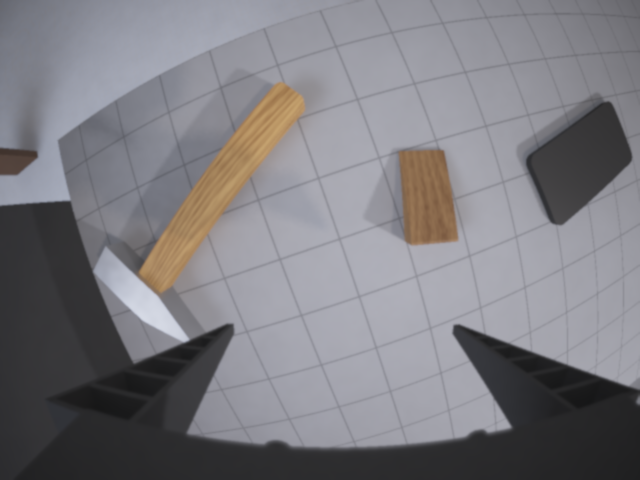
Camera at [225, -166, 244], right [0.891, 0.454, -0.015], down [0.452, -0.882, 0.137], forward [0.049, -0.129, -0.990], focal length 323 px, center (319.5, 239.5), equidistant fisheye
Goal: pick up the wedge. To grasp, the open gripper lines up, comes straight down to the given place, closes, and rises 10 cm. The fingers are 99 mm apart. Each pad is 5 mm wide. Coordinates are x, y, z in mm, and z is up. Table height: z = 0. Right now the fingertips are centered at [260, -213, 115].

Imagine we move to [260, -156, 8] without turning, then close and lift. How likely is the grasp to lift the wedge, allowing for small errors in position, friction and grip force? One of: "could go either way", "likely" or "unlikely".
unlikely
